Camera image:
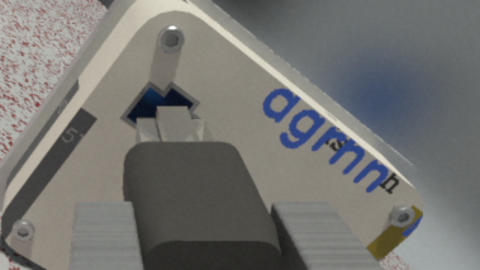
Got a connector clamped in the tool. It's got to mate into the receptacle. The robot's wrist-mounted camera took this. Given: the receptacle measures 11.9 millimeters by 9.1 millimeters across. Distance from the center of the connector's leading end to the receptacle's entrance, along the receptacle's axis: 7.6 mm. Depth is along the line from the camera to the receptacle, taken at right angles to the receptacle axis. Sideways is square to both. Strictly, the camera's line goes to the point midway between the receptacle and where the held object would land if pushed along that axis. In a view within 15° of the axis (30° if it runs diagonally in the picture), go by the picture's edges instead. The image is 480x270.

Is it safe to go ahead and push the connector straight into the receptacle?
Not yet. Turn the connector 35.3° clockwise, as seen from its rear end. Then slide it straight in.
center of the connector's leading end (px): (169, 136)
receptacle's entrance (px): (162, 120)
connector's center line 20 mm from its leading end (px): (184, 189)
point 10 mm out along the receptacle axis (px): (170, 141)
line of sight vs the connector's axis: 24.2°
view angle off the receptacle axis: 22.9°
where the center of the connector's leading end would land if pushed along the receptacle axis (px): (163, 120)
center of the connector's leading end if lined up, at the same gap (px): (168, 136)
